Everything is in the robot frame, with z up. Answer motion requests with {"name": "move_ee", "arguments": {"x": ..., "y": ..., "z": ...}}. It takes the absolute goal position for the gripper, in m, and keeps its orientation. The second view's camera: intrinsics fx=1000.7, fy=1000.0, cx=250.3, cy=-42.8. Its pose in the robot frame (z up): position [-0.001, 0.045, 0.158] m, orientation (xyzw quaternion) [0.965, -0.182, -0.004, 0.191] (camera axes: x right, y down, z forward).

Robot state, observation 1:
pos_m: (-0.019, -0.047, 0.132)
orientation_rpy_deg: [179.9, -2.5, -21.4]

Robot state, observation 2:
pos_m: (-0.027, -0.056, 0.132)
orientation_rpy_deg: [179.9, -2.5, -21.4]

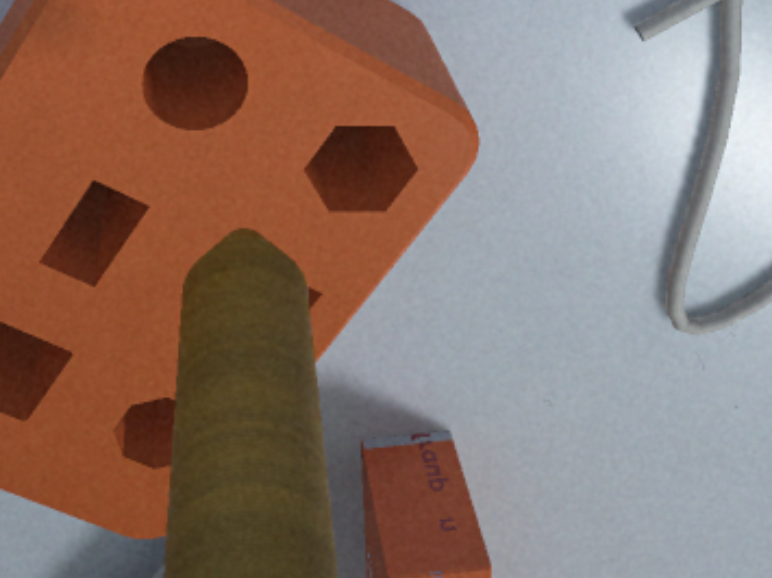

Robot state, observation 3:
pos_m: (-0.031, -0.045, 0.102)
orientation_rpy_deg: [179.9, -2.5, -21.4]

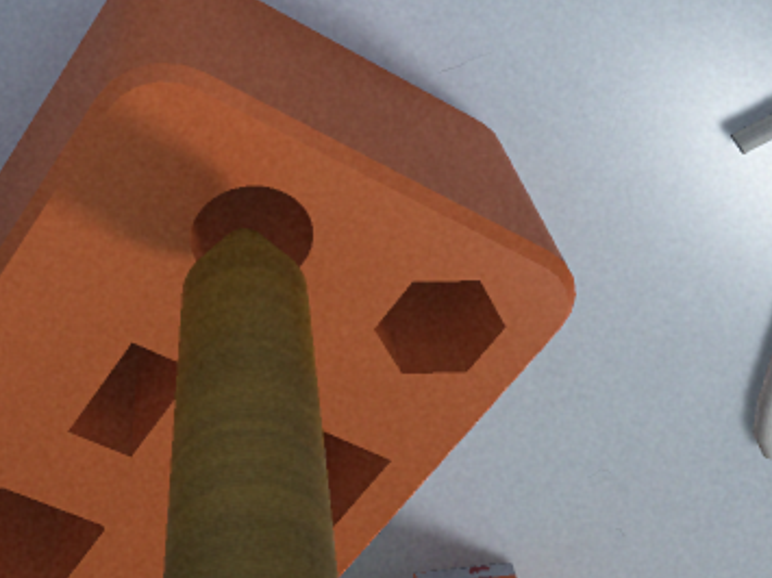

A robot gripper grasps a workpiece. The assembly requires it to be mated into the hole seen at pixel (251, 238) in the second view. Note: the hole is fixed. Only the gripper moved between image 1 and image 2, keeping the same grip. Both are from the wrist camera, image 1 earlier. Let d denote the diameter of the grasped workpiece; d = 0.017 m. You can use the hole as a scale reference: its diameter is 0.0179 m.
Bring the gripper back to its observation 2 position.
{"name": "move_ee", "arguments": {"x": -0.027, "y": -0.056, "z": 0.132}}

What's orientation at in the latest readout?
[179.9, -2.5, -21.4]

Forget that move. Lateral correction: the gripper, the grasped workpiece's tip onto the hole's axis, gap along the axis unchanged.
{"name": "move_ee", "arguments": {"x": -0.030, "y": -0.044, "z": 0.102}}

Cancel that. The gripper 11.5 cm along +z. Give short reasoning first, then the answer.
Now at (-0.031, -0.045, 0.102)
Move by (0.000, 0.000, 0.115)
x: -0.031 + 0.000 = -0.031
y: -0.045 + 0.000 = -0.045
z: 0.102 + 0.115 = 0.217
Final answer: {"name": "move_ee", "arguments": {"x": -0.031, "y": -0.045, "z": 0.217}}
